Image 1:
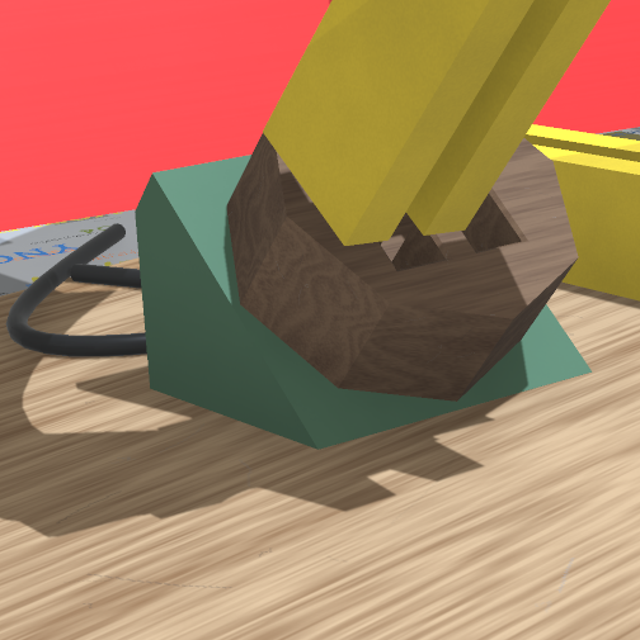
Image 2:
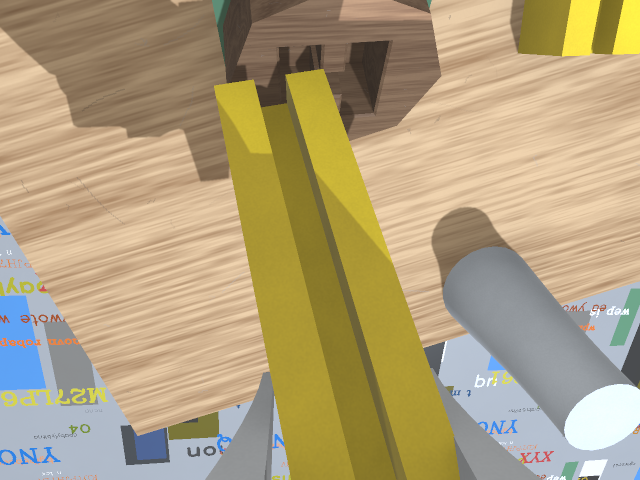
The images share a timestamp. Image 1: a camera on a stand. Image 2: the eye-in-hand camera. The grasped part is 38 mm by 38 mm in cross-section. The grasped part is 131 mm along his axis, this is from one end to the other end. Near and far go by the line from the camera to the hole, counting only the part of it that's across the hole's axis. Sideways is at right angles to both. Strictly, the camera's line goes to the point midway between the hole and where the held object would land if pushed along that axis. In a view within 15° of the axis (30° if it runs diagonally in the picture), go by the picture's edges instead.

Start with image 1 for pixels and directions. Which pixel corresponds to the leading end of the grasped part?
[364, 181]

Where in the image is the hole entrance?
[422, 192]

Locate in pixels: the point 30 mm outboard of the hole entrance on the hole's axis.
[470, 110]

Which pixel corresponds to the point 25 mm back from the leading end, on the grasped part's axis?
[409, 103]

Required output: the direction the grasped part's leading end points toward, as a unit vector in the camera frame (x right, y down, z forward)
[-0.41, 0.67, 0.62]

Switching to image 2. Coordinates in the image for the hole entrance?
[331, 85]

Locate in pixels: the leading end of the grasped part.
[273, 116]

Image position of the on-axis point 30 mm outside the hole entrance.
[343, 149]

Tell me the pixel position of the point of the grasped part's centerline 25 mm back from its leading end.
[287, 168]

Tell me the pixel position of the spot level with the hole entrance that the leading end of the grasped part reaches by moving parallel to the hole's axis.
[270, 92]

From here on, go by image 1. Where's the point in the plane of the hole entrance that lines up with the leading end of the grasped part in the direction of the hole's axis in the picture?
[347, 212]

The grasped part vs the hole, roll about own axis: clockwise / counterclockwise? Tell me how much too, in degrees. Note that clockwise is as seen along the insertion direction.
0 degrees

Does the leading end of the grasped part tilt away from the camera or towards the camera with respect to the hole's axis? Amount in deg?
Towards, 8 degrees

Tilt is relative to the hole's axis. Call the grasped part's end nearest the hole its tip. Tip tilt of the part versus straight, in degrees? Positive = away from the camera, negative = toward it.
-8°

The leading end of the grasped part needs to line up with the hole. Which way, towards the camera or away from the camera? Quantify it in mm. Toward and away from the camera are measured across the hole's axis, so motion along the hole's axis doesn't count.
Away, 20 mm

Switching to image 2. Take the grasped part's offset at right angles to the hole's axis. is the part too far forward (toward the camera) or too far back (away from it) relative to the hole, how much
too far forward, 1 mm

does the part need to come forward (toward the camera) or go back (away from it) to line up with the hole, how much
back, 1 mm
